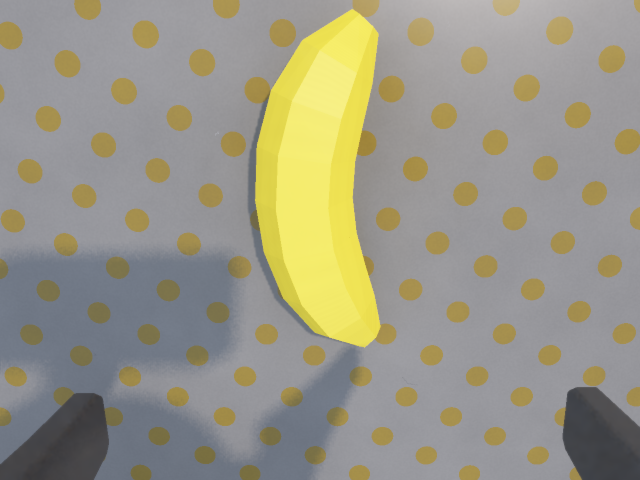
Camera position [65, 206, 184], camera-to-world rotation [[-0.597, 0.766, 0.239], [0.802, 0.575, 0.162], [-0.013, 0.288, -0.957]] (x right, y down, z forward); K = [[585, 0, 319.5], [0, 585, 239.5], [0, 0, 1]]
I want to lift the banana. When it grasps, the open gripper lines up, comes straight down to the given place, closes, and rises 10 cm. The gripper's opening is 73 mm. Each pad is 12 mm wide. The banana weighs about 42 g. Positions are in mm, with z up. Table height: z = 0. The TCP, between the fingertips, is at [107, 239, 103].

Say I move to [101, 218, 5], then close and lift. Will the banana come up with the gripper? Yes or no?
Yes
